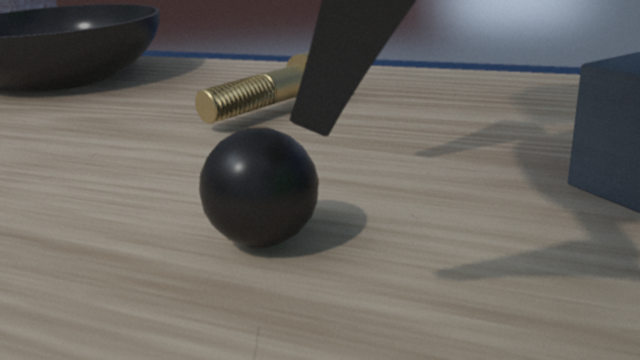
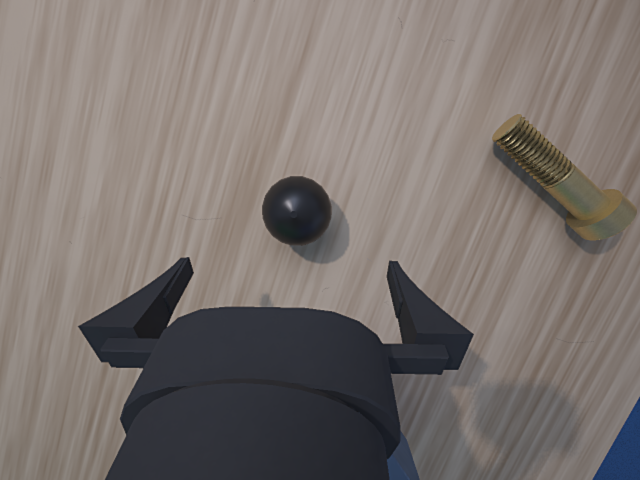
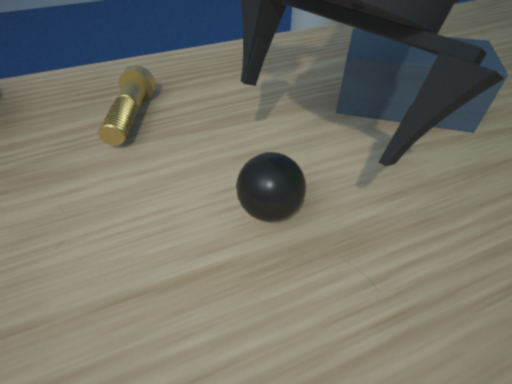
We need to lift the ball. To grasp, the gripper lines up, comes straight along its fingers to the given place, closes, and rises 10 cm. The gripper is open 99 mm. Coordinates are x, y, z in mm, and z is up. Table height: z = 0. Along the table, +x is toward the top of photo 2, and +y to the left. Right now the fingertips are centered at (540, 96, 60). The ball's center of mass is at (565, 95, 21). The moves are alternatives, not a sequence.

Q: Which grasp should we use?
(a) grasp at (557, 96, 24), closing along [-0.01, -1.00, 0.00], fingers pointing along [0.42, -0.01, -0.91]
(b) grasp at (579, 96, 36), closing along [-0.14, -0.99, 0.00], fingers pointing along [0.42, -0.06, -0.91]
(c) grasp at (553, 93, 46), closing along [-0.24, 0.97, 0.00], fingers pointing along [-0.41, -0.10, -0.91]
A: (a)

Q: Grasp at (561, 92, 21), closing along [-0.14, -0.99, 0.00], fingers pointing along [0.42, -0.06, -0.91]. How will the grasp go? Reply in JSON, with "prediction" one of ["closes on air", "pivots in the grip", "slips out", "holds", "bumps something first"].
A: {"prediction": "holds"}

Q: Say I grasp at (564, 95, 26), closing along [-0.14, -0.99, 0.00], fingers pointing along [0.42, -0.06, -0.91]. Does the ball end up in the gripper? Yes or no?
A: Yes

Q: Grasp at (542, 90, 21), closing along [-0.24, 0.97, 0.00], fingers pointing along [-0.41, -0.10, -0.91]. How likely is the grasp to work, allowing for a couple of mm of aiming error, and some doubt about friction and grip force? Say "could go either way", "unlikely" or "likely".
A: unlikely

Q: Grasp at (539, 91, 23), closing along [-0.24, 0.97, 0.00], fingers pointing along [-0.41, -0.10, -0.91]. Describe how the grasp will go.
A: A finger catches its edge, and pushes it aside.

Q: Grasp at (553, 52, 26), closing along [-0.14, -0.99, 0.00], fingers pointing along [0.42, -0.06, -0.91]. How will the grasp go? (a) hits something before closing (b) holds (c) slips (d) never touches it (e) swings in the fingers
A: a

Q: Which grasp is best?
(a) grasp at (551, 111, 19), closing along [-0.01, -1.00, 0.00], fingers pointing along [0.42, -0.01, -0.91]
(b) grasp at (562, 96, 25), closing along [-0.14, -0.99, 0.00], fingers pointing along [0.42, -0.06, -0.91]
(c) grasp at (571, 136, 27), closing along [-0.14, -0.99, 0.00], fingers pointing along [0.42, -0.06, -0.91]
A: (b)
